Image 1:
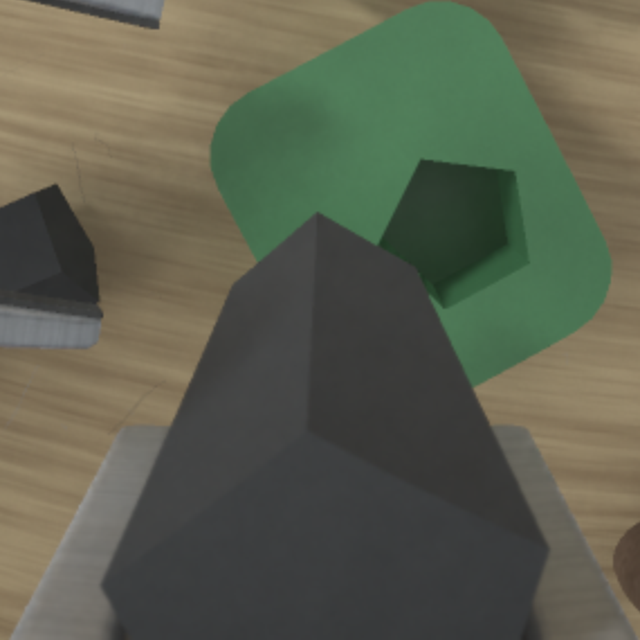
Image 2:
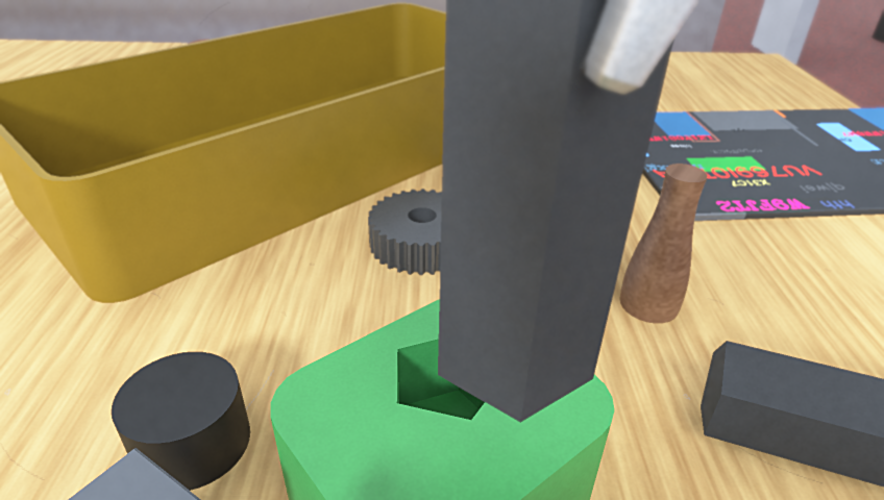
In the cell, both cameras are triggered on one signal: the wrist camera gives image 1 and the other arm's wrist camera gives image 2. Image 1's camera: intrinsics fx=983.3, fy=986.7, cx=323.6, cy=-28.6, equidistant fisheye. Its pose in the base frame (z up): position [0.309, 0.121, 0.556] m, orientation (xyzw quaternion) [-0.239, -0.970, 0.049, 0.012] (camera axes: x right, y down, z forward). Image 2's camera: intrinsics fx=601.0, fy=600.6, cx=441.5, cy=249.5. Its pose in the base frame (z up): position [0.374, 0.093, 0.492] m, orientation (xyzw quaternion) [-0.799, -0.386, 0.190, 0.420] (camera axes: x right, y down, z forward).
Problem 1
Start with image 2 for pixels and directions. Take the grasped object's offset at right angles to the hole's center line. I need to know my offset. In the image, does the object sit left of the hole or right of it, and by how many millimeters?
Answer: Right of it, 12.8 mm
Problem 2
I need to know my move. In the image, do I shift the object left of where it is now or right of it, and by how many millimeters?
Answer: Left of it, 12.8 mm
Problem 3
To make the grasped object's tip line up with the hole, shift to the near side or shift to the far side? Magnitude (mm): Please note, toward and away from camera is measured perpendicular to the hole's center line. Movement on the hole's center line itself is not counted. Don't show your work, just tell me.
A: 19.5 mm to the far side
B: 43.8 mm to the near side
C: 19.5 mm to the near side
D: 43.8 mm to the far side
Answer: A
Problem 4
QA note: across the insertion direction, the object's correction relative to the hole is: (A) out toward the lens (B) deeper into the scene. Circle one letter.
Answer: B
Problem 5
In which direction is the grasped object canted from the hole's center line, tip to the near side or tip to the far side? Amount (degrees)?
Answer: 0 degrees
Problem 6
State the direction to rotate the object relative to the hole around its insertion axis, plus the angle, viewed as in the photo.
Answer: counterclockwise, 22°
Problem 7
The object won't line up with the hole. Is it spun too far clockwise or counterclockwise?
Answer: It's spun 22° too far clockwise.
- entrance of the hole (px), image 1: x=458, y=230
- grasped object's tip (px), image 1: x=326, y=305
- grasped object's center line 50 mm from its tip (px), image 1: x=328, y=426
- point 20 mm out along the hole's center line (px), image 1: x=476, y=251
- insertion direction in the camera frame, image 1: [0.00, 0.10, 0.99]
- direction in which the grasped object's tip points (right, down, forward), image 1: [0.00, 0.10, 0.99]
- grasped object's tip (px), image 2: x=513, y=358
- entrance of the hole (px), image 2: x=447, y=373
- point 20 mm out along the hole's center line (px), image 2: x=449, y=306
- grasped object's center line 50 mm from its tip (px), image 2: x=548, y=77
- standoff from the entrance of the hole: 25.9 mm
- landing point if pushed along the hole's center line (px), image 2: x=501, y=451
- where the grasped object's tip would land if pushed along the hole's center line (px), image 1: x=326, y=269
